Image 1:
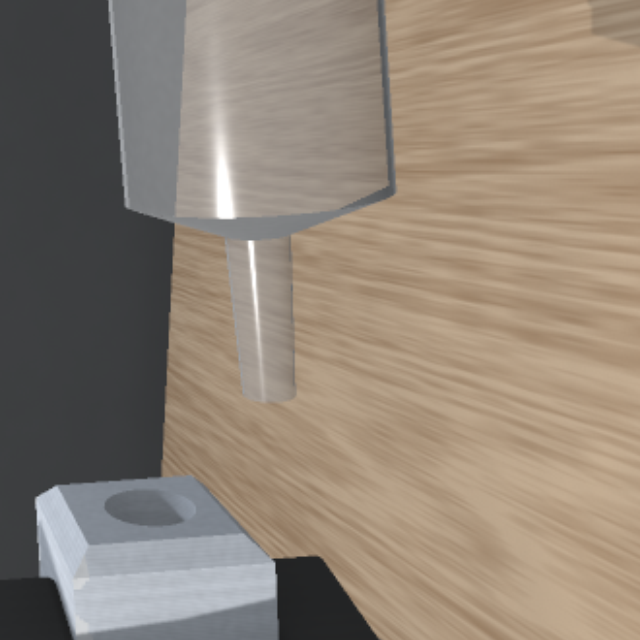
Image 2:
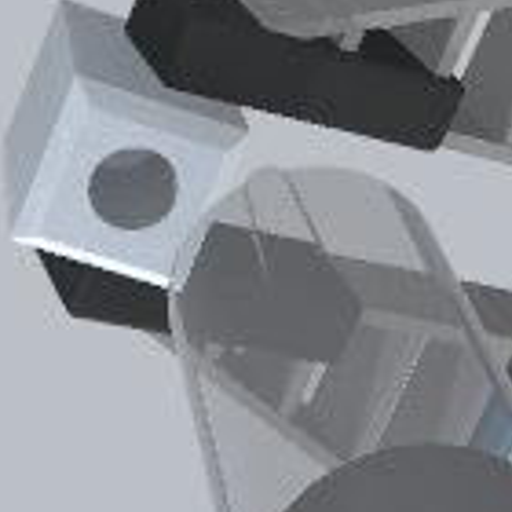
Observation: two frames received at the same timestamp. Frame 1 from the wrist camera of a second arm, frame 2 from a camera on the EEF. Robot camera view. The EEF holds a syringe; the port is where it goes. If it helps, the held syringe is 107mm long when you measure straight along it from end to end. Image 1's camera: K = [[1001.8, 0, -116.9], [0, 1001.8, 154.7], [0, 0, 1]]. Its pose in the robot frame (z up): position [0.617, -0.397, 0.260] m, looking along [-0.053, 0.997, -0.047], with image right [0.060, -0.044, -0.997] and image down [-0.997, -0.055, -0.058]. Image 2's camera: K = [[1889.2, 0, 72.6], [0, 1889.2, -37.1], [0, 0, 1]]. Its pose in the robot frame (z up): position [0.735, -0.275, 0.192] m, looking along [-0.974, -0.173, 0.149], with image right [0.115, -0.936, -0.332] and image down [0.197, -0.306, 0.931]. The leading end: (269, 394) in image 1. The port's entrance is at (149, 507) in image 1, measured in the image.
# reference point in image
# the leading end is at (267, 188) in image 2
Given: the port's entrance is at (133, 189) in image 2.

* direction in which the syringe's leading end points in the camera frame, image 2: [-0.07, -0.35, 0.93]
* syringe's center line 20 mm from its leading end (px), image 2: (317, 322)
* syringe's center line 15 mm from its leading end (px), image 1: (255, 207)
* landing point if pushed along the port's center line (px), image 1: (275, 534)
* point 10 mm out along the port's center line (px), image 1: (144, 393)
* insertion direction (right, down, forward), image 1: [0.06, 1.00, 0.06]
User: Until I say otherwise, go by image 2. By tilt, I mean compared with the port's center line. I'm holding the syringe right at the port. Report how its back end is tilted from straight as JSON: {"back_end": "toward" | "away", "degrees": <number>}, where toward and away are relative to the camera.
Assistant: {"back_end": "away", "degrees": 2}
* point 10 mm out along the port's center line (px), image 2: (146, 242)
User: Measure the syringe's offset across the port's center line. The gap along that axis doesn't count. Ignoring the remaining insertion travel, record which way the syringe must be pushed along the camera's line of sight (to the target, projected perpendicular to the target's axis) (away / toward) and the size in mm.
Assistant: Away, 2.0 mm
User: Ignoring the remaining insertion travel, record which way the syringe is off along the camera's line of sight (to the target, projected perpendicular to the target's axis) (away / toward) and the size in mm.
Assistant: Toward, 2.0 mm
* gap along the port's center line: 1.14 cm
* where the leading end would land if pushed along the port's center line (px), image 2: (244, 131)
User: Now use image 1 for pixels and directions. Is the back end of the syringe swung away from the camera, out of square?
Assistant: No
